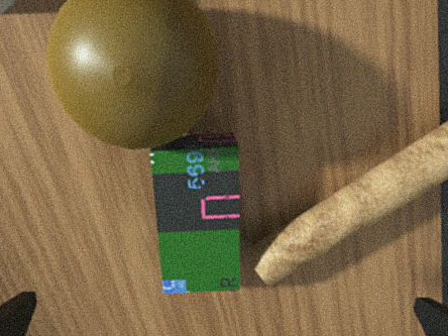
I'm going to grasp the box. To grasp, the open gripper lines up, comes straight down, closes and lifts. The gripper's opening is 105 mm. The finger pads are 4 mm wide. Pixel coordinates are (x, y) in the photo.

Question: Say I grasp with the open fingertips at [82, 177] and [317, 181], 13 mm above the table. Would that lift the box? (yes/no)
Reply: yes
